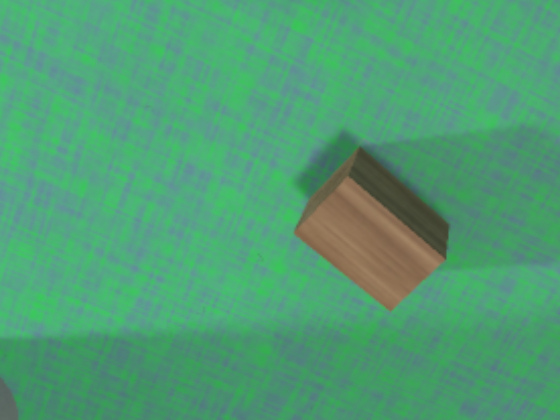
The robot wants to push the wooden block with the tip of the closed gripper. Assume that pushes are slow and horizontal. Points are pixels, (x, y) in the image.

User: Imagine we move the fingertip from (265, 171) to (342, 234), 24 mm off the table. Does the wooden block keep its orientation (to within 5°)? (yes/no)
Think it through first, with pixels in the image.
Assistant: In the image, it goes mostly right.
The center of mass is at (375, 228). Projected to the push's height, it's at (372, 238).
The push's line passes below the center of mass.
Pushing right, below the center of mass, turns it counterclockwise.
Answer: no
